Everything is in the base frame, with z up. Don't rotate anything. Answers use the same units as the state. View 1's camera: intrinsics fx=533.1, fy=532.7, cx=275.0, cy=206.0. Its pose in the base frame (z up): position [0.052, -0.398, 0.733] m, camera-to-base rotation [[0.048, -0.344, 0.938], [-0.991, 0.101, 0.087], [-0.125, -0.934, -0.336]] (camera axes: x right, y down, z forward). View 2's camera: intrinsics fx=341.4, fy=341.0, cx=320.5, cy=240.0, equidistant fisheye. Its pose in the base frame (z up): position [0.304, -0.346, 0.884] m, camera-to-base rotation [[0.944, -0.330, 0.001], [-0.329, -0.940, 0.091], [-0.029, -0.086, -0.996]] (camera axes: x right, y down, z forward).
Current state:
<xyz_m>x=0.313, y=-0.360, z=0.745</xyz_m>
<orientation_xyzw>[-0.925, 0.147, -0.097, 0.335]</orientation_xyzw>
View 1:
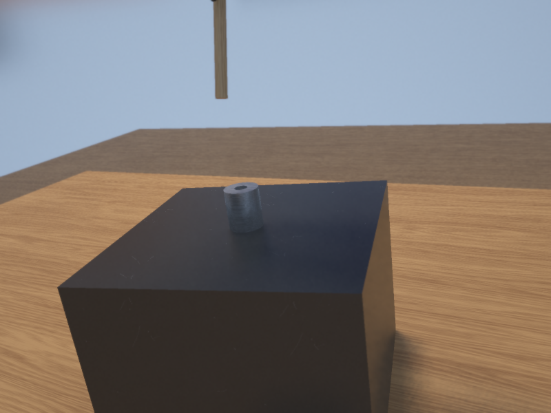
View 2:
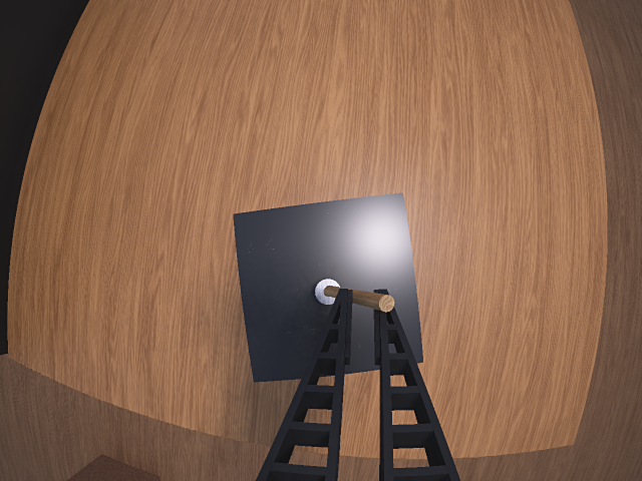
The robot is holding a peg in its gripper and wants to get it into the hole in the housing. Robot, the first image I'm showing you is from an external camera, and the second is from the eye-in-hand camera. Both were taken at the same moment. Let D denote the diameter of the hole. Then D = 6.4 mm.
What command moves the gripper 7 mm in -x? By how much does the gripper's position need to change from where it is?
x=-0.007, y=0.000, z=0.000
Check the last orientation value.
[-0.925, 0.147, -0.097, 0.335]
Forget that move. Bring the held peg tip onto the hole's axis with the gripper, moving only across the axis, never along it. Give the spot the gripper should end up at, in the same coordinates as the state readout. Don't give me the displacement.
x=0.311, y=-0.363, z=0.745
